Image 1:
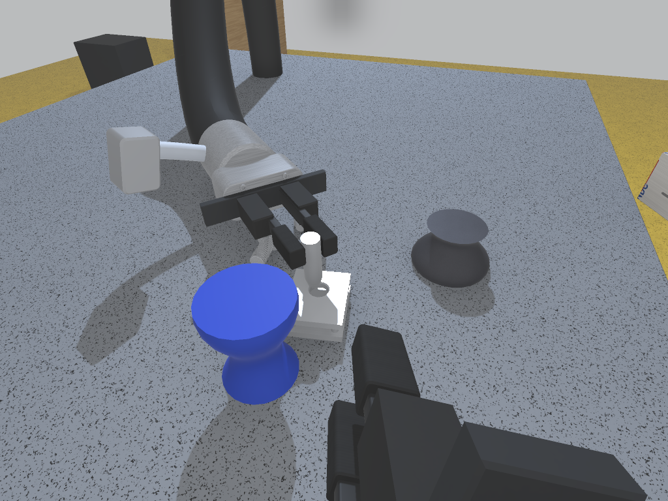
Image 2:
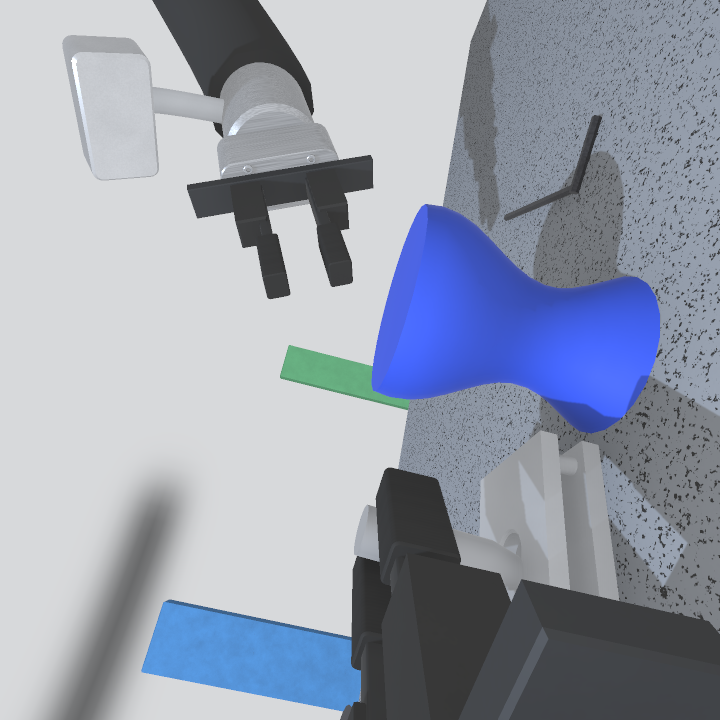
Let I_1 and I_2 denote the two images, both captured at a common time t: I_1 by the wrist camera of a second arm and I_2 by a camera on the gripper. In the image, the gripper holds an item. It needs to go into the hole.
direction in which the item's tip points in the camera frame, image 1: [0.02, 0.75, 0.67]
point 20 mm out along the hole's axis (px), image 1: [317, 267]
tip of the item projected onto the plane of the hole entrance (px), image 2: [516, 573]
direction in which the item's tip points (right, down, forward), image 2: [0.96, 0.29, 0.06]
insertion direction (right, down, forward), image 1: [0.01, 0.78, 0.63]
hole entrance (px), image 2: [508, 557]
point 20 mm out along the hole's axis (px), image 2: [438, 541]
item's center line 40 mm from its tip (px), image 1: [310, 239]
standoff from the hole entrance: 0.4 mm
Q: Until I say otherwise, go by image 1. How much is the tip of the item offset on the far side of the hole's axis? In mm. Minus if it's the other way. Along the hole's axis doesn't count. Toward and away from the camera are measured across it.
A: 5.7
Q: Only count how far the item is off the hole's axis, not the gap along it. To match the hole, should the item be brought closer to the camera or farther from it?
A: Closer
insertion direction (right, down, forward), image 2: [0.97, 0.25, 0.08]
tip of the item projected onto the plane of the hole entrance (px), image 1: [314, 283]
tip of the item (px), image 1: [314, 283]
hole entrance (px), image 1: [319, 289]
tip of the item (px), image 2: [515, 572]
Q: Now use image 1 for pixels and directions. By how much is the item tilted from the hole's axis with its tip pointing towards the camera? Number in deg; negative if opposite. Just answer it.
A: -2.6
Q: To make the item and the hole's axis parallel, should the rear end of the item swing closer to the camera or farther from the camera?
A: farther
